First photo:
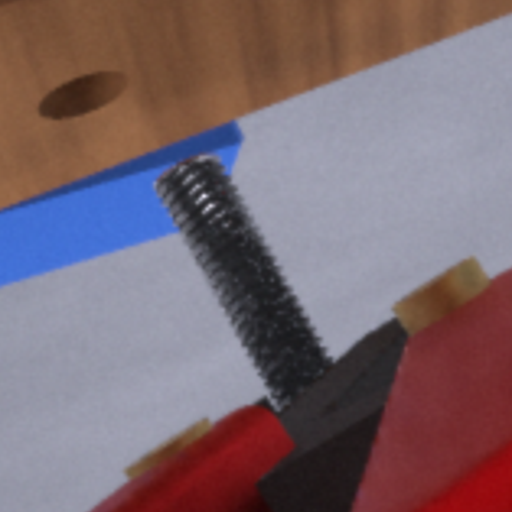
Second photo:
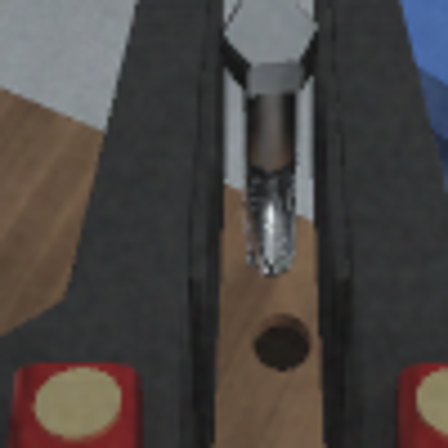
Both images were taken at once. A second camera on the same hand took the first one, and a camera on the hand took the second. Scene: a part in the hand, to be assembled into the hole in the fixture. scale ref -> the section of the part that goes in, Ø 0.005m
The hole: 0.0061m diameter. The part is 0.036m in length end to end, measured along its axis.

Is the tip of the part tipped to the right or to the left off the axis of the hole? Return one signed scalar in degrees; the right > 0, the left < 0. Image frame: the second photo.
+2

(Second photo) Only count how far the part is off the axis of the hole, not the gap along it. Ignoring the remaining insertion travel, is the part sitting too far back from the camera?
Yes.

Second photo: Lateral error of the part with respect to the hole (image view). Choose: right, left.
Left

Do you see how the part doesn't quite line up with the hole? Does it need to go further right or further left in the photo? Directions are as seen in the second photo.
It needs to go further right.

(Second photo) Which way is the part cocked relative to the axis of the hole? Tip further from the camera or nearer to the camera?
nearer

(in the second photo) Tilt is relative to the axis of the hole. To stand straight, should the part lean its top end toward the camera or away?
toward
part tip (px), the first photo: (185, 170)
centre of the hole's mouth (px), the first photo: (83, 95)
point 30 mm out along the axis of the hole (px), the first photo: (276, 497)
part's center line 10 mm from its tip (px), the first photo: (256, 296)
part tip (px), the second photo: (270, 256)
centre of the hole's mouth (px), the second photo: (281, 341)
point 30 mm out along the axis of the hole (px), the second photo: (295, 198)
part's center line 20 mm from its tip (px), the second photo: (270, 141)
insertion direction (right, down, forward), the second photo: [-0.03, 0.63, 0.78]
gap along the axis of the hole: 5.3 mm
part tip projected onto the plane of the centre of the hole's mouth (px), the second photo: (268, 279)
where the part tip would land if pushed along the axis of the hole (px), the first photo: (153, 104)
